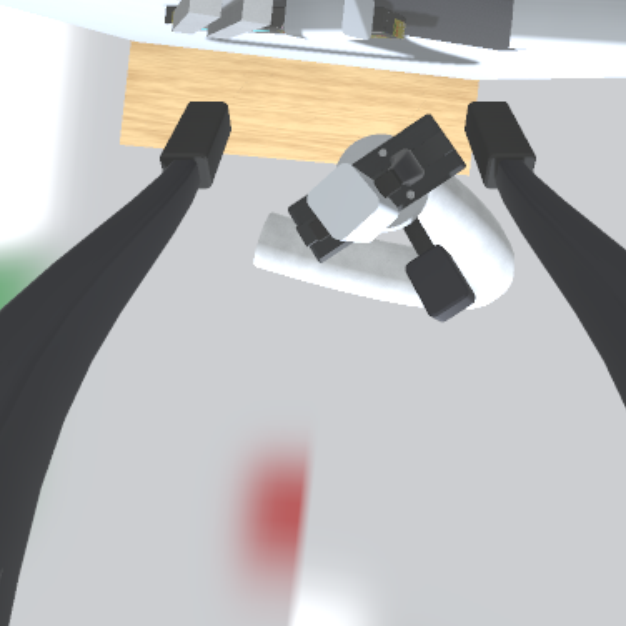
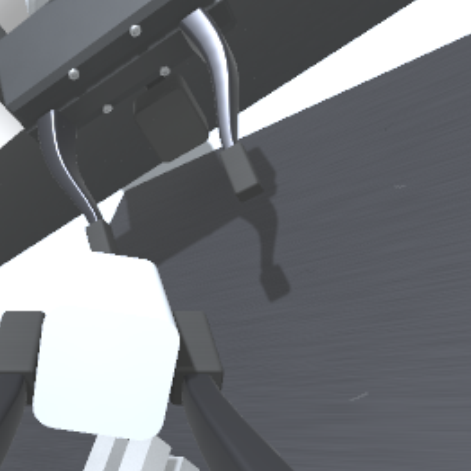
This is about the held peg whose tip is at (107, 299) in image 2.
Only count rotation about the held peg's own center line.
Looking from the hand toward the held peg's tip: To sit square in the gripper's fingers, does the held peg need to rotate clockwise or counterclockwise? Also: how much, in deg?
8.6° counterclockwise
